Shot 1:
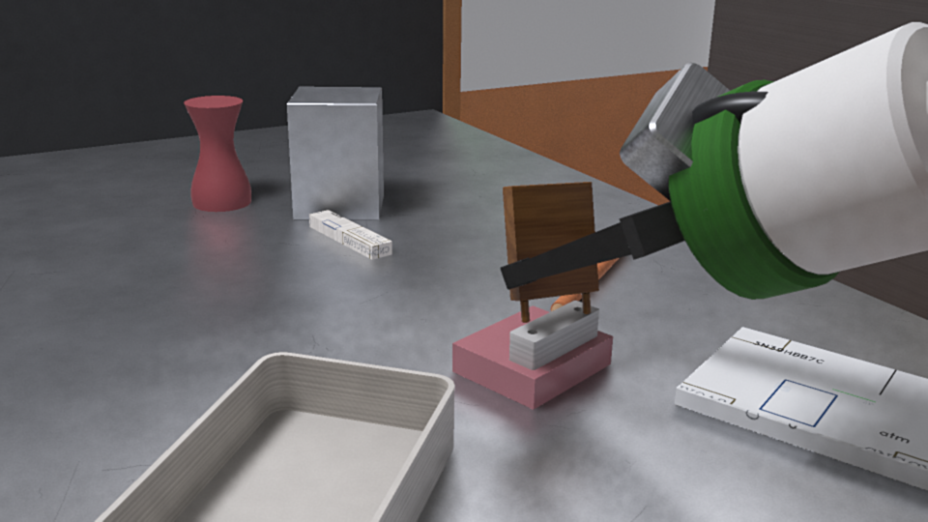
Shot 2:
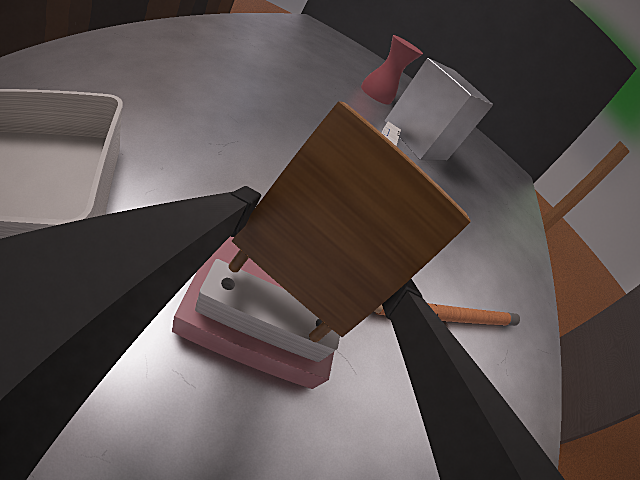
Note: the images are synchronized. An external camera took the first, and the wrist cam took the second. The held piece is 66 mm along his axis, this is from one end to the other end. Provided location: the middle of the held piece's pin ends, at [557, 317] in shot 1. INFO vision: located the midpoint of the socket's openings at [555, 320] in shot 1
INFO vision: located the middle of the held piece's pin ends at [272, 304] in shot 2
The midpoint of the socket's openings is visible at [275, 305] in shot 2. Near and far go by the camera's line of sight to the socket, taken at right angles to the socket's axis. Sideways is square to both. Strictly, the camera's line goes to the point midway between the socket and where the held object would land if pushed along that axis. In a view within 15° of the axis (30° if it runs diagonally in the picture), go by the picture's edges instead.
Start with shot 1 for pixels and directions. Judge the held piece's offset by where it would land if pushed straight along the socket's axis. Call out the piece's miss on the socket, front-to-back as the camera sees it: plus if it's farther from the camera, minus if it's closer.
-2.3 mm
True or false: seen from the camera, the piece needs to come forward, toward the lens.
False
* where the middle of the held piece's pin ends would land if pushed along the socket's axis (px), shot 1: [556, 322]
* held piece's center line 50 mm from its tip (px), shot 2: [370, 199]
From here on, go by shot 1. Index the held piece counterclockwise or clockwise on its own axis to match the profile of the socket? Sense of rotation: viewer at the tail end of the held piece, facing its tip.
counterclockwise
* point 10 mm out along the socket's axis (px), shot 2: [285, 292]
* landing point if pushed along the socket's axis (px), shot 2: [270, 307]
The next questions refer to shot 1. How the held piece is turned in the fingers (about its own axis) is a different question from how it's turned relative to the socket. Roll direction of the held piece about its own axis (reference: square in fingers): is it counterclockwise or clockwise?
clockwise
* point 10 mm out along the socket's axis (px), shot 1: [557, 301]
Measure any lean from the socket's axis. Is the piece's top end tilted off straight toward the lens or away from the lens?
Away from the lens, 19 degrees.
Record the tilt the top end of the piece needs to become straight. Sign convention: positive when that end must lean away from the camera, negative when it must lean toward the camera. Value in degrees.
-19°
